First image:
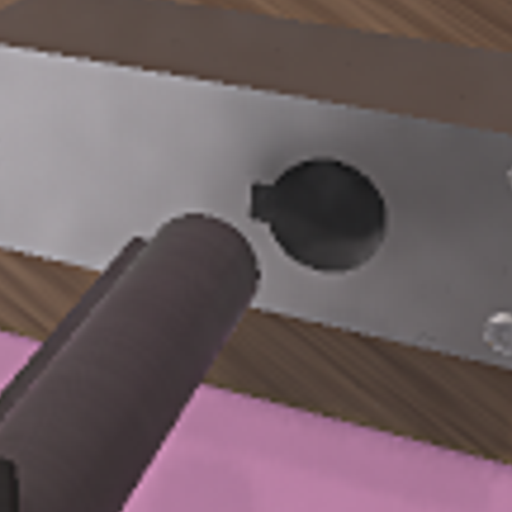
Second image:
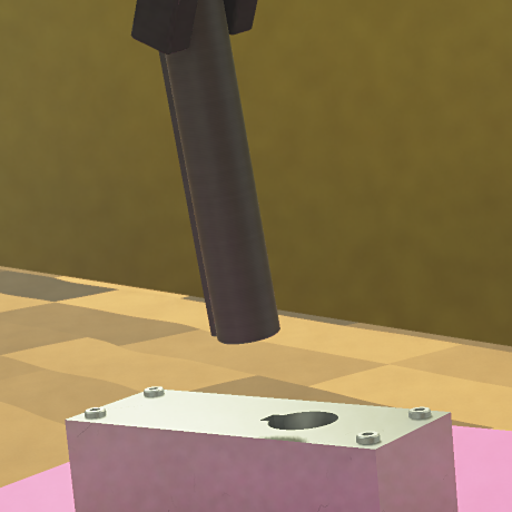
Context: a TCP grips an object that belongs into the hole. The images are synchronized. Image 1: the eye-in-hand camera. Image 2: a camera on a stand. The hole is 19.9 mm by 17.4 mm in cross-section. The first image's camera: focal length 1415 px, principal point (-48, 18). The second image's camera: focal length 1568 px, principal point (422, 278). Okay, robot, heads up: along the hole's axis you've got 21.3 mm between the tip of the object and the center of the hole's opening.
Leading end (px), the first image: (204, 265)
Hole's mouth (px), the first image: (326, 216)
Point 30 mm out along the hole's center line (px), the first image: (280, 290)
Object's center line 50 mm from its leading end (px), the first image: (61, 464)
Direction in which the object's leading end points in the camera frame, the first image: [0.46, -0.28, 0.84]
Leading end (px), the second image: (249, 335)
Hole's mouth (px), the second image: (303, 420)
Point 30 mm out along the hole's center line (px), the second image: (292, 299)
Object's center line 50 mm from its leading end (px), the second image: (213, 134)
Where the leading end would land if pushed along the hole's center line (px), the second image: (257, 419)
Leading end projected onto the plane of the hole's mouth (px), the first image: (243, 216)

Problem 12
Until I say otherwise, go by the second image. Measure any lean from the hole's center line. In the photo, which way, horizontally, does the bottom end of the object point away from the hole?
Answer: Right

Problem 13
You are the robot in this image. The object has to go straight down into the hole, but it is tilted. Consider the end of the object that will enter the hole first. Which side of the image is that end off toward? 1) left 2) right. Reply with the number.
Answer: 2

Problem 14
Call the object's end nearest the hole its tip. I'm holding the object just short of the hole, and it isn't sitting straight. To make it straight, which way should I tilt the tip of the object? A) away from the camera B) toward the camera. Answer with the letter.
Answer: B

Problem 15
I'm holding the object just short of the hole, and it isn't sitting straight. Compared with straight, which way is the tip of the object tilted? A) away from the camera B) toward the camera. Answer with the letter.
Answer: A

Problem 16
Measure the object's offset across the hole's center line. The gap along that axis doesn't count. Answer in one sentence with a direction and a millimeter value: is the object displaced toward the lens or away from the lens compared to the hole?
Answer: It is displaced 5.2 mm away from the lens.

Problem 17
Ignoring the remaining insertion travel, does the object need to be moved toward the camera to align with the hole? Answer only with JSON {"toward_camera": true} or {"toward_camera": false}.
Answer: {"toward_camera": true}

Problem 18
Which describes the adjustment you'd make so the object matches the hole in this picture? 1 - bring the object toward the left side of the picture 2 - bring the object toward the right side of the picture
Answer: 2

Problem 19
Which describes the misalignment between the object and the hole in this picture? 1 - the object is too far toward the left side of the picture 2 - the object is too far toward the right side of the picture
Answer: 1
